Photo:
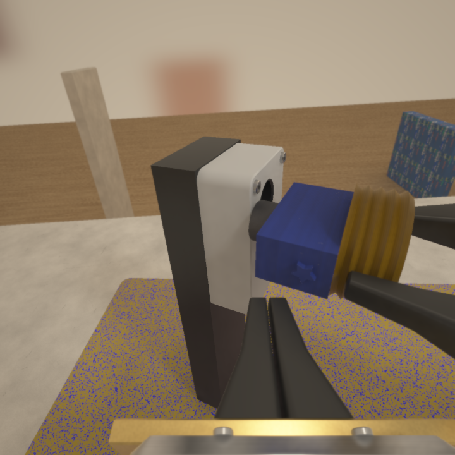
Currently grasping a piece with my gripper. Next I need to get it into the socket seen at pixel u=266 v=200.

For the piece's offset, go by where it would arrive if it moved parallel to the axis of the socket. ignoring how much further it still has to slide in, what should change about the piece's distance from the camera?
make it farther

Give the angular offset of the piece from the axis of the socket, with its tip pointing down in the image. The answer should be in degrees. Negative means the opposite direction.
-2

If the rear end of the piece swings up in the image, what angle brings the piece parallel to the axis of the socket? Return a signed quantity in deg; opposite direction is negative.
+2

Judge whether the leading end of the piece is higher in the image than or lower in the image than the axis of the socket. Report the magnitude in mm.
Lower, 10.2 mm

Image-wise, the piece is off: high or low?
Low

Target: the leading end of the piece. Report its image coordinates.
(256, 220)

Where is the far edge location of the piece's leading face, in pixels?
(261, 220)

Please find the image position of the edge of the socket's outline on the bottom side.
(263, 220)

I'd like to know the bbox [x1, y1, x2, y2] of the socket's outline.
[259, 180, 273, 220]

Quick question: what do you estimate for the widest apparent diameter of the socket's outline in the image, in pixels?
41 px

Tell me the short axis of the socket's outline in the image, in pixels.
11 px

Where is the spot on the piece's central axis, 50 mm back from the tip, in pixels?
(370, 246)

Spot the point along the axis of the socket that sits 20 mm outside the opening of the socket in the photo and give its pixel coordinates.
(305, 207)

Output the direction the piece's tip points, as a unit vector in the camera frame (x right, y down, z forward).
[-0.90, -0.22, 0.38]

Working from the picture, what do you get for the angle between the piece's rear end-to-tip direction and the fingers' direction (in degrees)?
2°

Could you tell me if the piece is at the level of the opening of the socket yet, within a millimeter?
Yes

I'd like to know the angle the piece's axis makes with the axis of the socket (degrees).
2°
